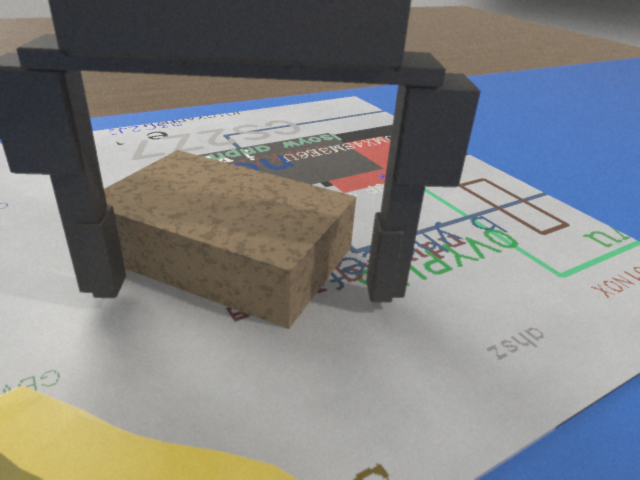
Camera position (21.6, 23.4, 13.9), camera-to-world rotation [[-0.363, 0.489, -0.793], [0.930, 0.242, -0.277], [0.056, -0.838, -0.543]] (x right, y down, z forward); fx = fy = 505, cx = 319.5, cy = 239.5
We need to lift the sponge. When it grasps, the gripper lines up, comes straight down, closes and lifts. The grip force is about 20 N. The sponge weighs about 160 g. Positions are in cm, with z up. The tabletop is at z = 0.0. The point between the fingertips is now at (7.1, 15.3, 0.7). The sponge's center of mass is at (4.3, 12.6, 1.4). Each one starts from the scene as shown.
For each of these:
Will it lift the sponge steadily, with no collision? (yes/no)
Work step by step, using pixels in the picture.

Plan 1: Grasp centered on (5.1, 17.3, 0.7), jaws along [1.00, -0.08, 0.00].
Open fingertips: (246, 349) and (355, 224)
Their height above the table: 0.7 cm
Way in: clear.
The fingers overlap it by 2.2 cm from their tips.
Width at the pads: 6.7 cm
Once gripped, the pads press on it head-on.
Weight: about 160 g
Center of mass: (224, 226), 4.9 cm horizontally from the middle of where it's gripped
The pads can hold that.
Answer: yes

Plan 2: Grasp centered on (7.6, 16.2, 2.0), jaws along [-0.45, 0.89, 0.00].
Open fingertips: (126, 279) and (389, 275)
Their height above the table: 2.0 cm
Way in: clear.
The fingers overlap it by 0.9 cm from their tips.
They meet a corner or a slope.
That's too steep for friction to hold.
Answer: no

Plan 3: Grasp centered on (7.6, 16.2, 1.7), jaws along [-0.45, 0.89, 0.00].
Open fingertips: (129, 285) and (389, 280)
Their height above the table: 1.7 cm
Way in: clear.
The fingers overlap it by 1.2 cm from their tips.
They meet a corner or a slope.
That's too steep for friction to hold.
Answer: no
